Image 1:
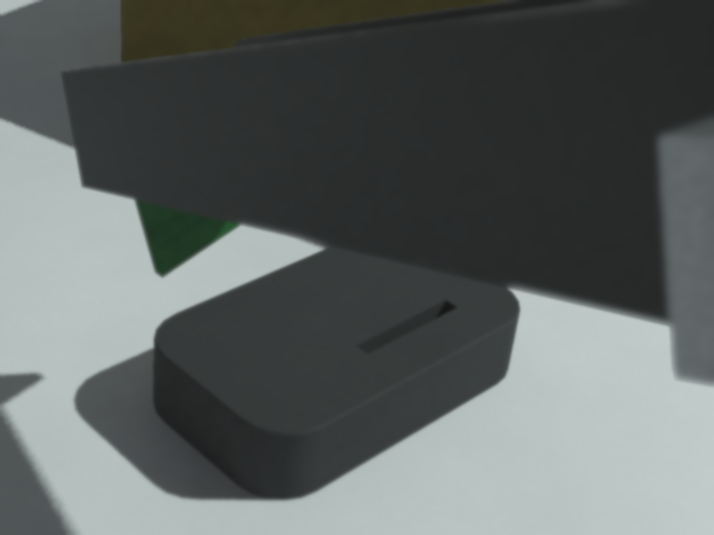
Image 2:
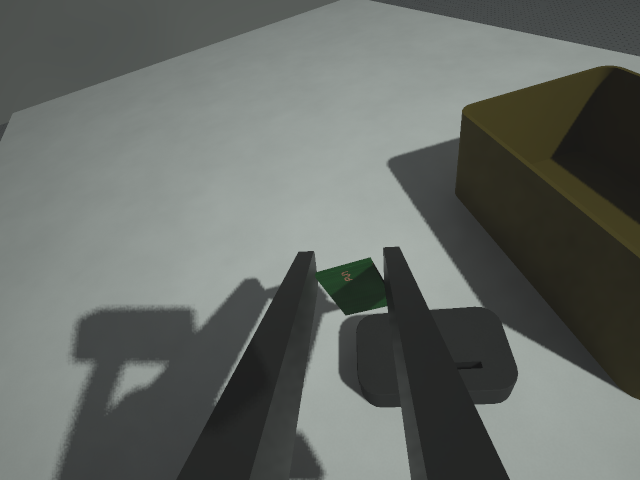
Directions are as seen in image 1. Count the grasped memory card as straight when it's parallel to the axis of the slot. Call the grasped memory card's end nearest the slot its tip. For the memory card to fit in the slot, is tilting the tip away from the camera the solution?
No
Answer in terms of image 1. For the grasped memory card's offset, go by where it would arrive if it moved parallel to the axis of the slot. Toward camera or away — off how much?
10.7 mm toward the camera.
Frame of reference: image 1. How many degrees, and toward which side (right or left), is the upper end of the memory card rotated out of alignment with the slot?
10° to the left
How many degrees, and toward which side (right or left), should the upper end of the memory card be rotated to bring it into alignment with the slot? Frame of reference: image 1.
10° to the right
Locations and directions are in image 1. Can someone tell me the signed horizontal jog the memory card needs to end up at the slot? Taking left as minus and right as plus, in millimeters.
+36.7 mm
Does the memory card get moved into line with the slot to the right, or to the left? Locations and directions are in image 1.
right
